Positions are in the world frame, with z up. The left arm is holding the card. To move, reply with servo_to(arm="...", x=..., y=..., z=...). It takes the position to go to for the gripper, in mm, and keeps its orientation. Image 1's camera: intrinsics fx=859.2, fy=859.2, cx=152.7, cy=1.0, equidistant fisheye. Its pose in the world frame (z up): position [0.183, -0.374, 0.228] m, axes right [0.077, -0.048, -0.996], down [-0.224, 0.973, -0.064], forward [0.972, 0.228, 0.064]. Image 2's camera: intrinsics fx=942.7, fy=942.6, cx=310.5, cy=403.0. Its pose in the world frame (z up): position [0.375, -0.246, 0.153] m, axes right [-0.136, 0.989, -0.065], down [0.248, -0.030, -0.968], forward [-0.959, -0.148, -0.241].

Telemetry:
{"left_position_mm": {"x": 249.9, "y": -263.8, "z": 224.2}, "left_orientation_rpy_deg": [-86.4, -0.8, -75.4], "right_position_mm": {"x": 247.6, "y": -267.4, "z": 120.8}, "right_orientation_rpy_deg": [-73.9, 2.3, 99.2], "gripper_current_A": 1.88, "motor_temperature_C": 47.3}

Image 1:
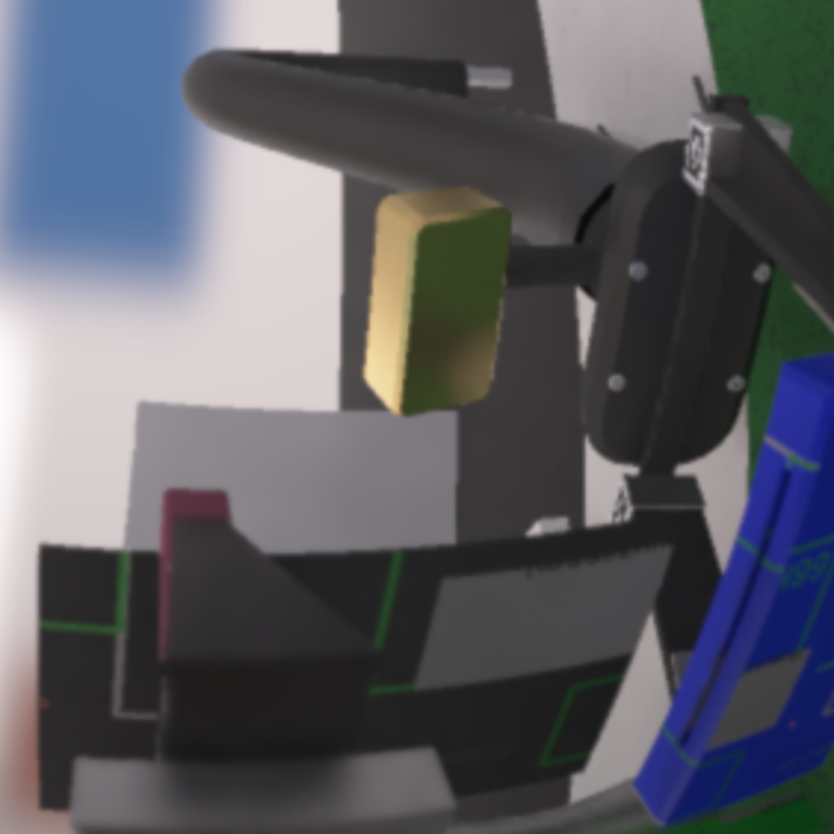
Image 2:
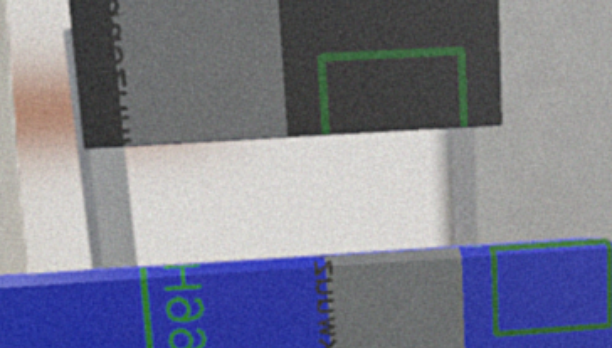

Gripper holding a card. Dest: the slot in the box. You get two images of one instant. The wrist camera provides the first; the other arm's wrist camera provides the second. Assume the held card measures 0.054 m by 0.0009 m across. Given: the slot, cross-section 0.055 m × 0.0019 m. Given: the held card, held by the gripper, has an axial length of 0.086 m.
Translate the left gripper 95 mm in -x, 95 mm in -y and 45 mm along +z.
servo_to(arm="left", x=154.9, y=-358.8, z=269.2)
